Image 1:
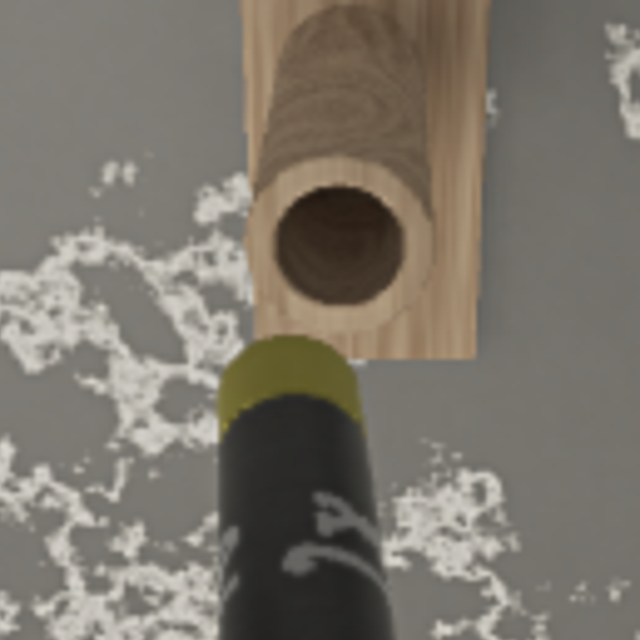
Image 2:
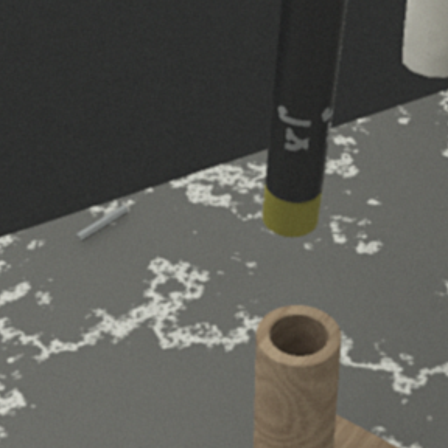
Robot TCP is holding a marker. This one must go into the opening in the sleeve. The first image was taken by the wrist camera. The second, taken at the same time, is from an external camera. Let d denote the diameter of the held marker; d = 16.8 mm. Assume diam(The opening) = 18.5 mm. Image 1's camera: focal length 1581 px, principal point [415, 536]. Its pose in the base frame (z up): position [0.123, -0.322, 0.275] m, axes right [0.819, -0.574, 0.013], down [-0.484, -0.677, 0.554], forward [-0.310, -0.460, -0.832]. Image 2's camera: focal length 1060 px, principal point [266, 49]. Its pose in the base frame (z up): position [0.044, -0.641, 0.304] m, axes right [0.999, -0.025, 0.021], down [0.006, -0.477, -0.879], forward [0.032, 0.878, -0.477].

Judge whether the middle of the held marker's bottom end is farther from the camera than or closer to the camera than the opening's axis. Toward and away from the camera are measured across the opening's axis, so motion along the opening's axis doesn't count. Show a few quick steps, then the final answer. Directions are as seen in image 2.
Image 2: leading end at [289, 220], opening at [298, 333]
Image 1: leading end at [288, 392], opening at [339, 248]
Let g be the gap along the axis, d the offset away from image 2's camera, and s the offset to the right in image 2
s ≈ -4.2 mm
In image 2 it looks 32.6 mm out along the axis: 0.73 g + 0.69 d + 0.01 s = 32.6
In image 1 it looks 17.3 mm out along the axis: 0.4 g - 0.75 d - 0.54 s = 17.3
Solving: g = 42.3 mm, d = 2.5 mm
Final answer: farther
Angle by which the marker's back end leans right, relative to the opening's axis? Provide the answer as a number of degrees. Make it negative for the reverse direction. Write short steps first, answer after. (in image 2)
Leading end at [289, 220]
50 mm back along its center line: [305, 84]
If it were straight, that would be at [295, 74]
The difference has a component of 9.8 px right
At about 3.66 px/mm, that's 9.8 / 3.66 = 2.7 mm
Its back end leans asin(2.7 / 50) = 3° that way, so its leading end points left
Final answer: 3
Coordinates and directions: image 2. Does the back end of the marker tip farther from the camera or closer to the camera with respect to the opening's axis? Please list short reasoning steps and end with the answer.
If it were straight, the marker would be seen about 52° from end-on
It's seen about 47° from end-on
Its back end leans 52 - 47 = 5° closer to the camera, so its leading end points farther from the camera
Final answer: closer
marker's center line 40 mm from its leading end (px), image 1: [304, 600]
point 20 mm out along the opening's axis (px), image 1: [335, 309]
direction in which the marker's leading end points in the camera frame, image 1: [-0.10, -0.59, 0.80]
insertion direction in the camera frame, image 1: [-0.01, -0.55, 0.83]
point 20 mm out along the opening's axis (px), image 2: [301, 284]
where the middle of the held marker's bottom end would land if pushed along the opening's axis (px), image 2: [285, 327]
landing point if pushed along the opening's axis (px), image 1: [304, 248]
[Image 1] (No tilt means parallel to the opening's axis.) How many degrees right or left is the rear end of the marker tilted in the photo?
5° right.
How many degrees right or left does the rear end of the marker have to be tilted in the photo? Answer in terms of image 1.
5° left.
